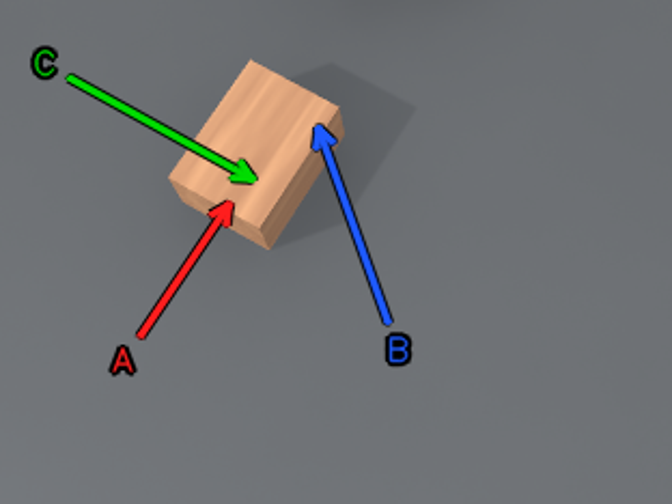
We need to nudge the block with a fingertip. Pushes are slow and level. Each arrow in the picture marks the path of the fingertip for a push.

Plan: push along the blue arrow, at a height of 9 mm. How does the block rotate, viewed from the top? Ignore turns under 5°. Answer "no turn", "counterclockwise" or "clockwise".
counterclockwise
